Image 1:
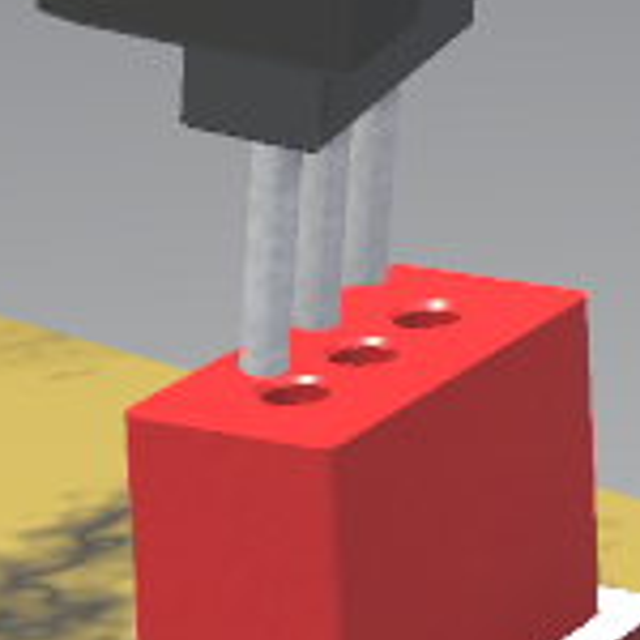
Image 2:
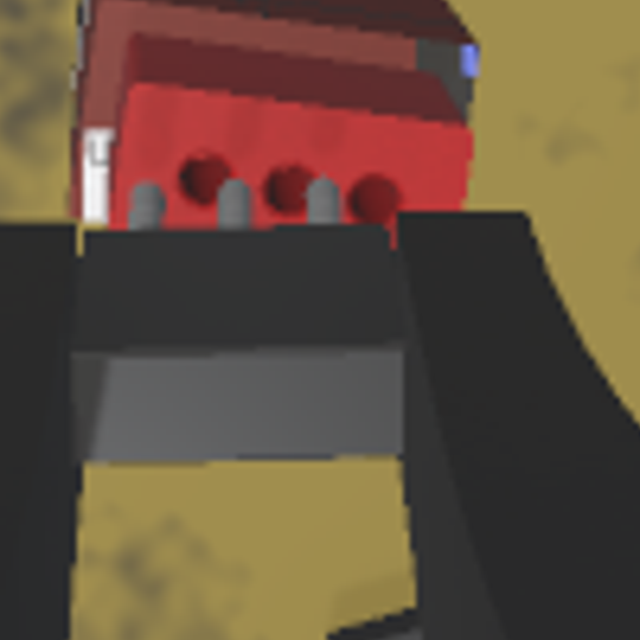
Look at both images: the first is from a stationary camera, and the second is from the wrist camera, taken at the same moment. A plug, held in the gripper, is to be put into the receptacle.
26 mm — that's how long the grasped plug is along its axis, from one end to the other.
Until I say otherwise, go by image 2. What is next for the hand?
Tilt the plug's rear end 4 degrees right and 7 degrees closer to the camera, pivoting on its tip. Roll it 10 degrees clockwise, as seen from its rear end. Move the plug 0.32 cm right and 0.13 cm farther from the camera. Then push it straight in.
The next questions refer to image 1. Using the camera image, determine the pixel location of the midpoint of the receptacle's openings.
(362, 351)
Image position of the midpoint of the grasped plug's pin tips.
(314, 320)
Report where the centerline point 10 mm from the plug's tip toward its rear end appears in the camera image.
(329, 97)
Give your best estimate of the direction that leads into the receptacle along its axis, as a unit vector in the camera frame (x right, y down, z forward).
[0.04, 0.99, 0.12]
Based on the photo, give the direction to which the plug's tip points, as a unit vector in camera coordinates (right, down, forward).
[-0.08, 0.97, 0.21]
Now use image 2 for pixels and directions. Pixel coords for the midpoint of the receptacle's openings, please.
(290, 191)
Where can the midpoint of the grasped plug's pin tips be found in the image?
(235, 195)
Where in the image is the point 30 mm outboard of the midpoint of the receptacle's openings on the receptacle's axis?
(337, 358)
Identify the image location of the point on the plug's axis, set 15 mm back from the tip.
(238, 310)
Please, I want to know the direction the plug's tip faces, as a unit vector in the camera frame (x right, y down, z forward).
[-0.02, -0.25, 0.97]
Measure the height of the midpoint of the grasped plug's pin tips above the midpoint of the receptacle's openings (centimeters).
0.25
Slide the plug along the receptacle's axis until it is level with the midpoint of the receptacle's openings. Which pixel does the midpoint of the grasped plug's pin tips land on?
(233, 184)
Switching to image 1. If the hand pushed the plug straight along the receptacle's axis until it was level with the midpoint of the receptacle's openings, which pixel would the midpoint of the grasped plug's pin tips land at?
(317, 377)
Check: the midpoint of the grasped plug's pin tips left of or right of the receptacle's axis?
Left
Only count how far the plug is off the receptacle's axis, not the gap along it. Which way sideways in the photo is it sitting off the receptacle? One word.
left
